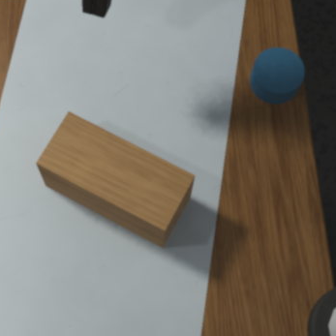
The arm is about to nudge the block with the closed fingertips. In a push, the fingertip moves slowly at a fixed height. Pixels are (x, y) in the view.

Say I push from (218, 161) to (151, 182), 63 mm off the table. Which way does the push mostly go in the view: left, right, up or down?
left

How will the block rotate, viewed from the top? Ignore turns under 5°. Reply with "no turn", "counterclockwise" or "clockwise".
clockwise
